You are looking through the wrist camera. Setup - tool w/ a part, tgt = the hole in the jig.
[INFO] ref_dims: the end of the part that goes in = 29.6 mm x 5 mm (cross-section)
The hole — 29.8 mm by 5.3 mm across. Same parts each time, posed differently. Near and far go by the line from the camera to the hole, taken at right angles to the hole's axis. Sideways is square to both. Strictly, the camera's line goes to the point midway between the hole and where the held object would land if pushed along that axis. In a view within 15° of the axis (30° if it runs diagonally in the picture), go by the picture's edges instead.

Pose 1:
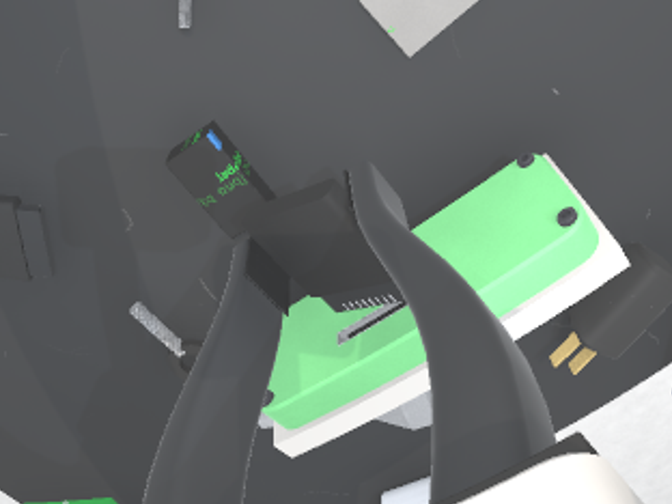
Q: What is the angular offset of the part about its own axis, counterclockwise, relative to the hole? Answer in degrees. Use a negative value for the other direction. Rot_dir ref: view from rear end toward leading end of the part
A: -28
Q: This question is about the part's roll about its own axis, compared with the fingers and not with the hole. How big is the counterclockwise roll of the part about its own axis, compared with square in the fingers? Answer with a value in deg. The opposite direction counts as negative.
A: -28
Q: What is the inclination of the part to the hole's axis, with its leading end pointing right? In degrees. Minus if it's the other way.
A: -1

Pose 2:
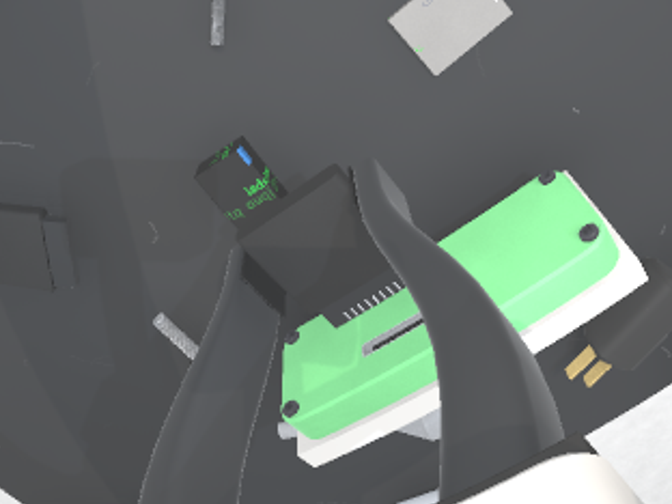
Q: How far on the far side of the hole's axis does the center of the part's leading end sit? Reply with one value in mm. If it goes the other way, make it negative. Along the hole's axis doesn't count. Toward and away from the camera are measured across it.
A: 0.0
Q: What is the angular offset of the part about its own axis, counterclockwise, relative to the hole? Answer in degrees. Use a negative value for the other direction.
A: 0
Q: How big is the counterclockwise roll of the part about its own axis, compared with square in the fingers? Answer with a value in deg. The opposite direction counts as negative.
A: 0
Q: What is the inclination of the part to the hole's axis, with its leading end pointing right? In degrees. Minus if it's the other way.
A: 0

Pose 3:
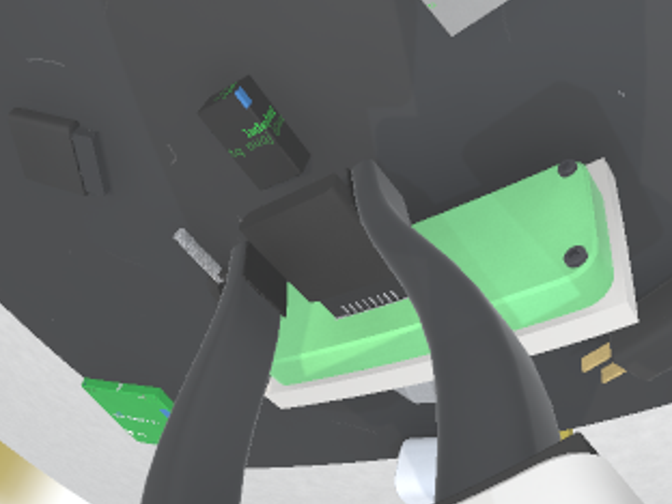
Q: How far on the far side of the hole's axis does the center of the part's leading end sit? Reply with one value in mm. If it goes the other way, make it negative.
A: 0.1
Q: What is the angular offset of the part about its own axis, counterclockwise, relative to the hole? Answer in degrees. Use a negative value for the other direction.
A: 0
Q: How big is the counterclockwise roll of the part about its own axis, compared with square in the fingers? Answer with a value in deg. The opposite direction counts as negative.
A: -20
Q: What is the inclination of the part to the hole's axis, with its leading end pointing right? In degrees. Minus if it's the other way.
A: 0

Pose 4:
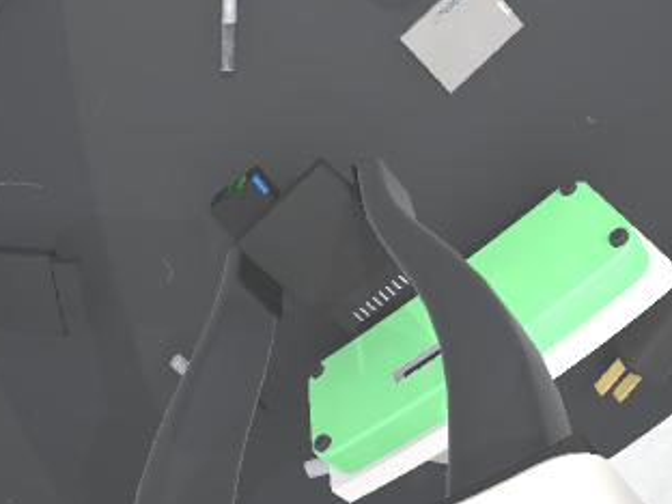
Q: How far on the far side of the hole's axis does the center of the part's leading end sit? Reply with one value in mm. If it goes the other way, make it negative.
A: 4.5
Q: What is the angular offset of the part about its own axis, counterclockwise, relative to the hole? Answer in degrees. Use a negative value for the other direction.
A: -4
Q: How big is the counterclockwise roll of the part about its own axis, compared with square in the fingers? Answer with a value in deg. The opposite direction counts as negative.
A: -1
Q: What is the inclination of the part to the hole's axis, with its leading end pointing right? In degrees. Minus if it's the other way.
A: 4

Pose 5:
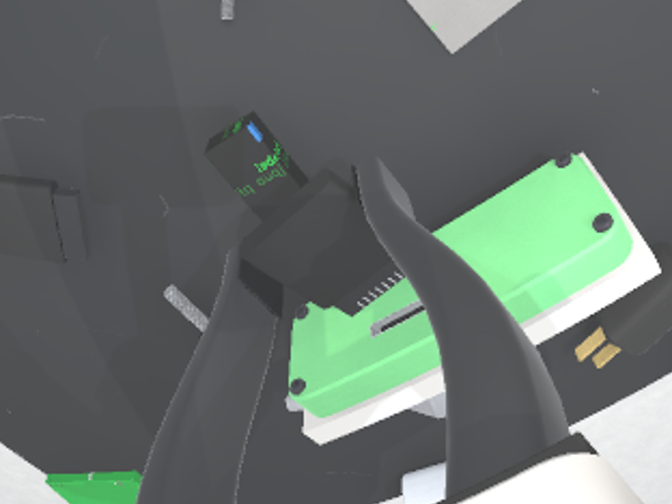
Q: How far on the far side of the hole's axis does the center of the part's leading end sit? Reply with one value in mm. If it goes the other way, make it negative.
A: 3.5
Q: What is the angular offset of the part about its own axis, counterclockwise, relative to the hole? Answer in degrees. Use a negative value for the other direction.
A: 4
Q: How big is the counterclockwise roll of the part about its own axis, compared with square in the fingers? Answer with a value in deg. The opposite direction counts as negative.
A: 0
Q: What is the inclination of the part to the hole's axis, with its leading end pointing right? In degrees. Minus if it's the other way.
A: 10

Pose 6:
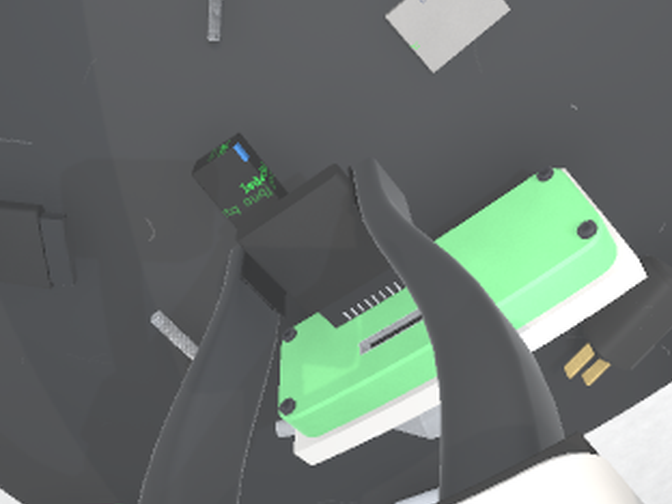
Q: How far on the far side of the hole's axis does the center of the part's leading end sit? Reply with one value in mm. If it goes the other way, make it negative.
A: 0.0
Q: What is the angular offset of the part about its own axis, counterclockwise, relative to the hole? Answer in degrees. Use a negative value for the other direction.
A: 0
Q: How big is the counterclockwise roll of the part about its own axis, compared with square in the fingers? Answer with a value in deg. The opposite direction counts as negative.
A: 0
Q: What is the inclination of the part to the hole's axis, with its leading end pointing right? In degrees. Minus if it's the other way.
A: 0

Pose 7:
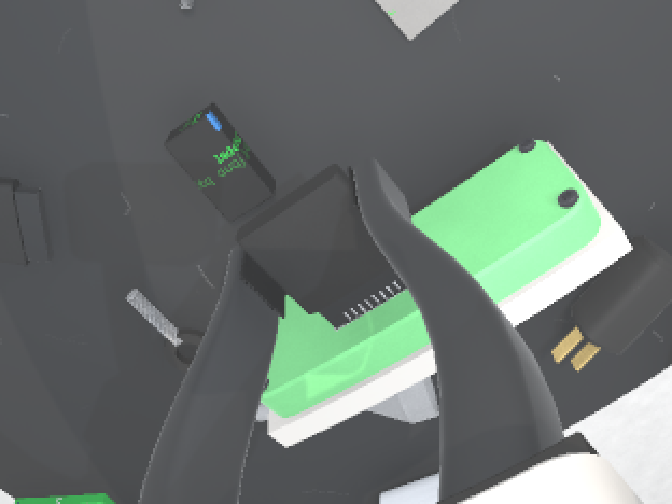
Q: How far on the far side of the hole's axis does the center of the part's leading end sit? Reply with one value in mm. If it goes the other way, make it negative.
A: 0.0
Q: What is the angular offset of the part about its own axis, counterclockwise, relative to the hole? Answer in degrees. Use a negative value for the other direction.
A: 1
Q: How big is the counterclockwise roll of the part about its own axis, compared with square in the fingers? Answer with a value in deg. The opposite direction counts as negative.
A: 1
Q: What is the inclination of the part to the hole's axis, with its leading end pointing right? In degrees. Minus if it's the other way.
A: 0
